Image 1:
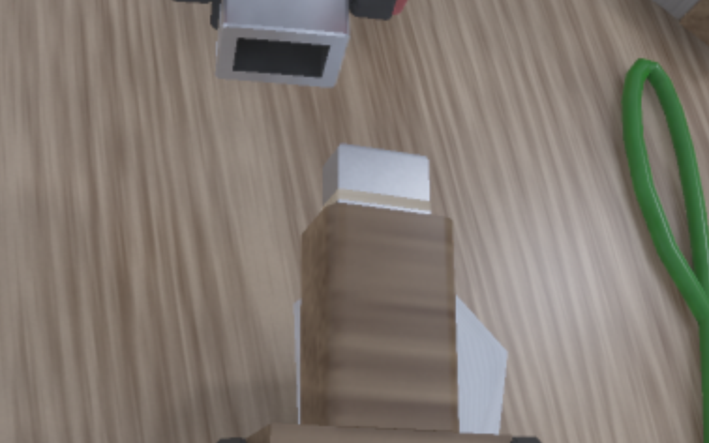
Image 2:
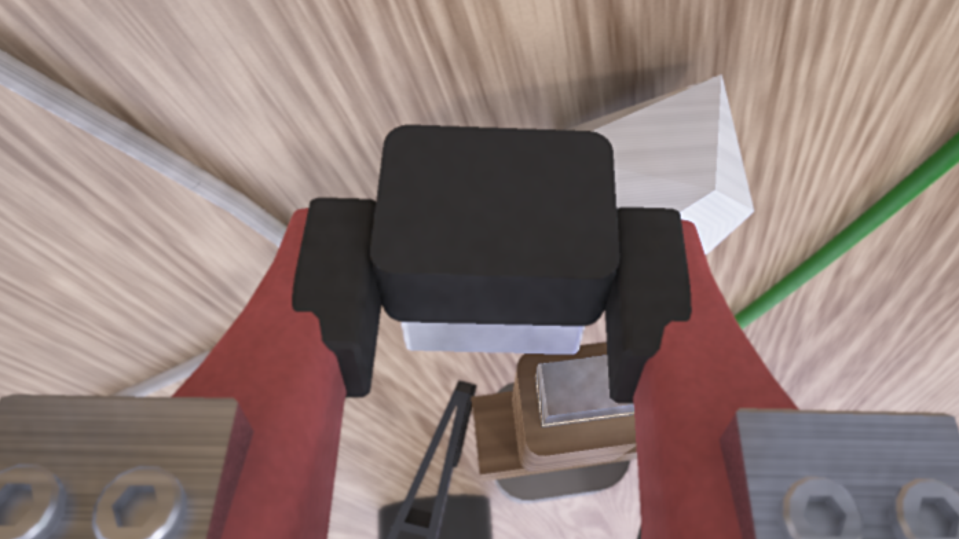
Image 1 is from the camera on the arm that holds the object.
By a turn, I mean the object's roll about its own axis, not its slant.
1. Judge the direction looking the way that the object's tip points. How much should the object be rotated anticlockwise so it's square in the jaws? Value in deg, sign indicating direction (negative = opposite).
21
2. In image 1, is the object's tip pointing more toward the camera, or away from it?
Away
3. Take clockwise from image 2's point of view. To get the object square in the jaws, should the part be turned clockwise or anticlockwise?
Clockwise
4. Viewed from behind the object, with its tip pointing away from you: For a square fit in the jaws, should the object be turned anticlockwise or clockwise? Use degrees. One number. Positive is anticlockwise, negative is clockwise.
21
